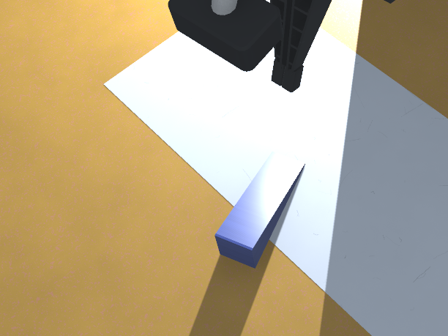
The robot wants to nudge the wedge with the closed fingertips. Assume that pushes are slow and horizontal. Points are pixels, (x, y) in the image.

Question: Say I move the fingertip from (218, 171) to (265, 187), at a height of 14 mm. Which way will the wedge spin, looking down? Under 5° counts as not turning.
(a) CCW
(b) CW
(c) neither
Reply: b

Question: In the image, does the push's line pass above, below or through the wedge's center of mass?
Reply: Above it

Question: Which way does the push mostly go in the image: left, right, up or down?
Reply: right
